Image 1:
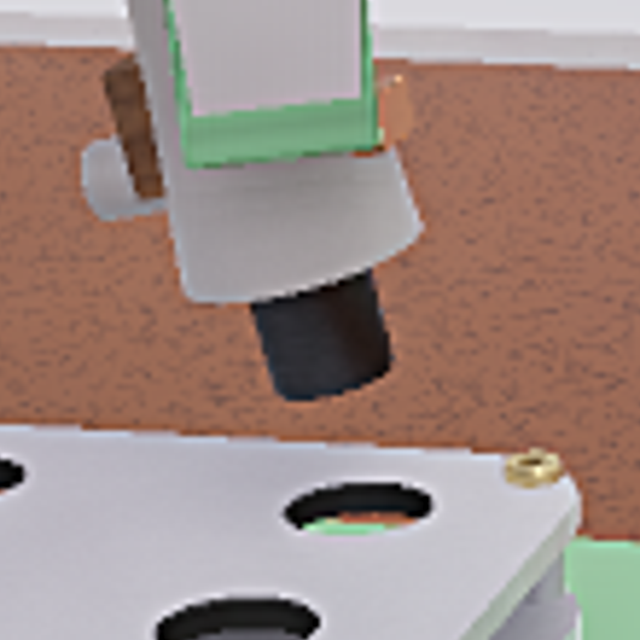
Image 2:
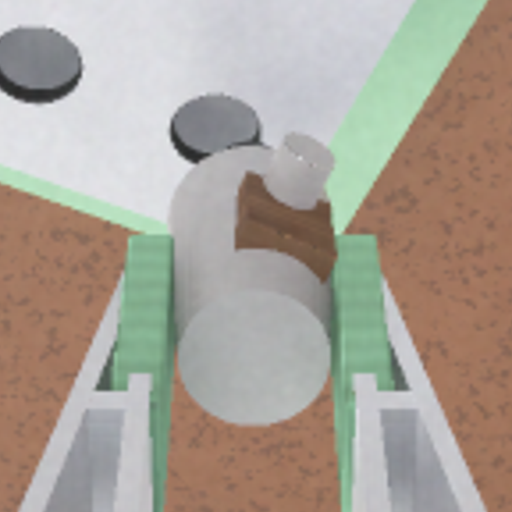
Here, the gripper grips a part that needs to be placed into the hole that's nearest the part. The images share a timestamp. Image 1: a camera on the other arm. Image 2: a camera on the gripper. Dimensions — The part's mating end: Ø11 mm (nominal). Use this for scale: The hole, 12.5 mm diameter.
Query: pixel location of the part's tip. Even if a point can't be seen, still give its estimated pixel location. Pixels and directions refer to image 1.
(335, 378)
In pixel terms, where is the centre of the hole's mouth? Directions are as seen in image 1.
(358, 507)
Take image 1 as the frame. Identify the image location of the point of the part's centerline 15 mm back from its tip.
(289, 212)
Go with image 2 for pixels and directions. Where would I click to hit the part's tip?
(249, 176)
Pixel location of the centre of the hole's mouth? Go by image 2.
(215, 132)
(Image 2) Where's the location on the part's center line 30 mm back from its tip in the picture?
(253, 316)
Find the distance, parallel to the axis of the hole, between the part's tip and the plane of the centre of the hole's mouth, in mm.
10.3 mm
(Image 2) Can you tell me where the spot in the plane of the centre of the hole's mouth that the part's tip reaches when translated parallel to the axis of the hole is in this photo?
(249, 126)
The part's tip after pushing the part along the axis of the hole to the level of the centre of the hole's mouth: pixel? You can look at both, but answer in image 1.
(343, 490)
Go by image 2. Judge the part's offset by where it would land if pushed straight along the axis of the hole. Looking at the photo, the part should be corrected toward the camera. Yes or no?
No
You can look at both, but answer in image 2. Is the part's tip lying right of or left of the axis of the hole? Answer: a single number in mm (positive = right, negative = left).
4.8
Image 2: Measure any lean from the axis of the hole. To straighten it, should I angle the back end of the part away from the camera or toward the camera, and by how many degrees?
Away from the camera, 11 degrees
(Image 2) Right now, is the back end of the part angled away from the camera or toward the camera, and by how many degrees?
Toward the camera, 11 degrees
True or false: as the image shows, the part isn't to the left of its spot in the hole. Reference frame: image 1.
False
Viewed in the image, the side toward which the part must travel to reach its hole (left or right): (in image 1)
Right
